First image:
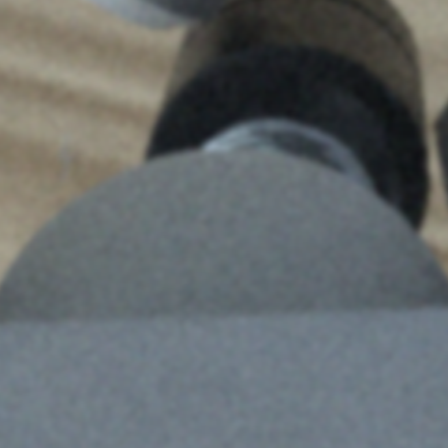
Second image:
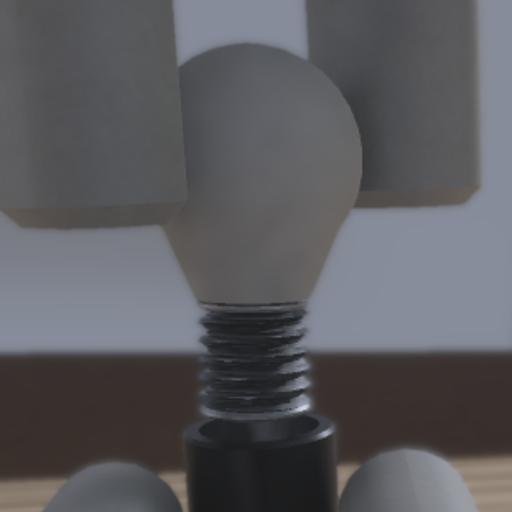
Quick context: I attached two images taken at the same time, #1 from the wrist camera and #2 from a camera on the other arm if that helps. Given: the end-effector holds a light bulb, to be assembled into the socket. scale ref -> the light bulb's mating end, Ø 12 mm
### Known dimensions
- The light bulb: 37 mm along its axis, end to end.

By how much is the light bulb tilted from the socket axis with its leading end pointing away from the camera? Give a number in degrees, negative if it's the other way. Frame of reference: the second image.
-1
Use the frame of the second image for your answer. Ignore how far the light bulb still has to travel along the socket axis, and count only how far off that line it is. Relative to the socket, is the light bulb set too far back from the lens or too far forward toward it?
Too far back from the lens, 1.7 mm.
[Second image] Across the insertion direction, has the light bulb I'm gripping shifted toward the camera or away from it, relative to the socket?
It has shifted away from the camera.
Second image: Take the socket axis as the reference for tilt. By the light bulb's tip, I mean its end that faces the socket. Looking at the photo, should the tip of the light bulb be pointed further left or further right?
It should be pointed further right.
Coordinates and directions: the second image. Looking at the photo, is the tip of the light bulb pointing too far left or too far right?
It's pointing too far left.
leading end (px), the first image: (275, 221)
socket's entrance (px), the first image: (286, 186)
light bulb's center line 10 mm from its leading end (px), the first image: (258, 283)
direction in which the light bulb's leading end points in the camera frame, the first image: [-0.01, -0.19, 0.98]
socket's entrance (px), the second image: (259, 426)
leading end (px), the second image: (255, 411)
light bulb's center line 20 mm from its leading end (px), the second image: (251, 219)
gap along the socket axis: 1.2 mm
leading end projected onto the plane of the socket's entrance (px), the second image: (256, 422)
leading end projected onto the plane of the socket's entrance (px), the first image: (276, 214)
